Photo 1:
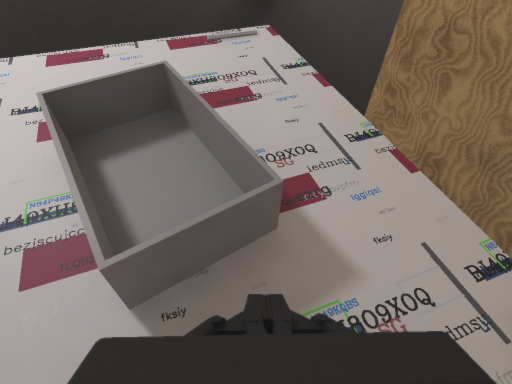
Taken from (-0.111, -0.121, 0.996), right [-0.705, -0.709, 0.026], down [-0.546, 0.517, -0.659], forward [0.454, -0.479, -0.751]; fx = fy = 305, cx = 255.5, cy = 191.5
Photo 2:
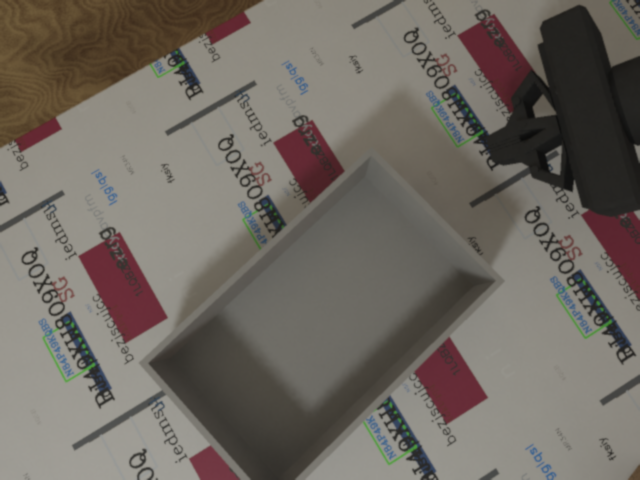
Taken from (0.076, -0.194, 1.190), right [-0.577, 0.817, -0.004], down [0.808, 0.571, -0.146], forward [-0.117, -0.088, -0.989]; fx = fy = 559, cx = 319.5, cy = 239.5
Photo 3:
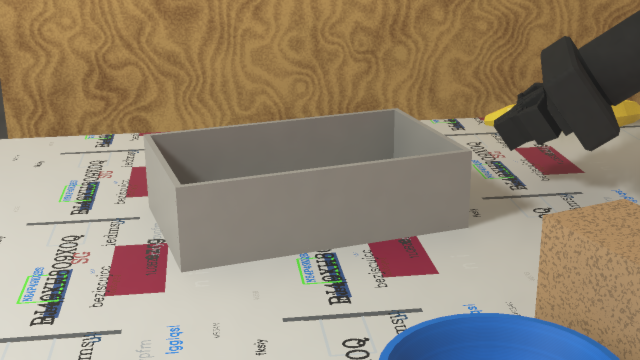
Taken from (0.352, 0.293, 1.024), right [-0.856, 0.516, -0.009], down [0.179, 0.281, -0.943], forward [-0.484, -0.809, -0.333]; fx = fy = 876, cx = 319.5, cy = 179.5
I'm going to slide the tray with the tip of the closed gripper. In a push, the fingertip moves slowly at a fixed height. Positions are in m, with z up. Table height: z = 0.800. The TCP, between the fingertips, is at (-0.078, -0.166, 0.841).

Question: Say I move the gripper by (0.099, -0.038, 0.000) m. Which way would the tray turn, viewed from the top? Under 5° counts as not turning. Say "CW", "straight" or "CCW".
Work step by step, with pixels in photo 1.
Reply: The push goes from (264, 314) to (201, 175).
In photo 1, it goes mostly up.
The center of mass is at (154, 165). Projected to the push's height, it's at (147, 144).
The push's line passes right of the center of mass.
Pushing up, right of the center of mass, turns it counterclockwise.
Answer: CCW
